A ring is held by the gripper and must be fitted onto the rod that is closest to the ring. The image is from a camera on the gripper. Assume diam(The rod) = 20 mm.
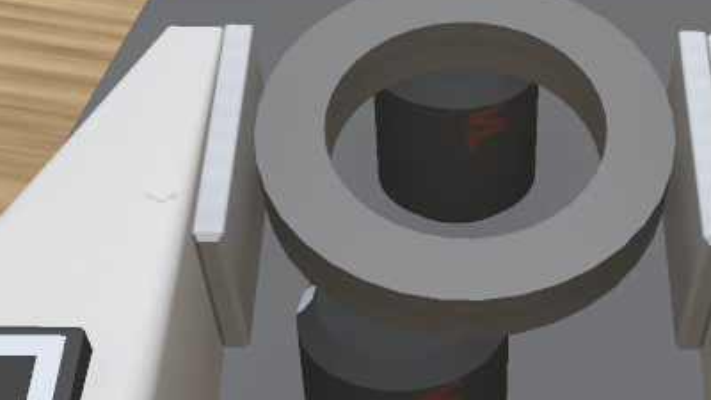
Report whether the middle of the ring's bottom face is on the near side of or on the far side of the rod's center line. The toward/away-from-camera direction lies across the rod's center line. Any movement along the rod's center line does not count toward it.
near side

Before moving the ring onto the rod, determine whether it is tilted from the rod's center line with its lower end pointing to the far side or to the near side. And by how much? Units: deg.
far side, 14 degrees

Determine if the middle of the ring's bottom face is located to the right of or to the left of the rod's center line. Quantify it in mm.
right, 6 mm

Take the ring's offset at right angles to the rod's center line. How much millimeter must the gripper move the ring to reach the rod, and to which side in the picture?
6 mm to the left

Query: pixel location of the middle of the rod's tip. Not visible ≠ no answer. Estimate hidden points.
(402, 297)

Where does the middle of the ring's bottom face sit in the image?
(465, 167)

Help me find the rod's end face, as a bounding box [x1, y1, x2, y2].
[316, 241, 488, 358]

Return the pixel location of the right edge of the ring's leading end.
(664, 163)

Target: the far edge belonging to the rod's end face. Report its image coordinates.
(403, 241)

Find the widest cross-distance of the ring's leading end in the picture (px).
402 px

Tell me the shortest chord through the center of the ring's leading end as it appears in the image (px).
315 px

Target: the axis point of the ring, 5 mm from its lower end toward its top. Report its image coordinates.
(466, 130)

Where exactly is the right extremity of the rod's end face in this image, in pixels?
(488, 295)

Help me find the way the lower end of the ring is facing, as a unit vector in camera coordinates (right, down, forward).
[-0.04, 0.60, 0.80]

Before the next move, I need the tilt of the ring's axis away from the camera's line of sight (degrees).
38 degrees

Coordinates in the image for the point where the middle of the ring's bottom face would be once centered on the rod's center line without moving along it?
(397, 164)

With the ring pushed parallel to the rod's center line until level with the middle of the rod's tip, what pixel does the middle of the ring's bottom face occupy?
(466, 300)

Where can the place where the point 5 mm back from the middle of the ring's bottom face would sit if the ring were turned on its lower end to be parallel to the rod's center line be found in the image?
(465, 120)
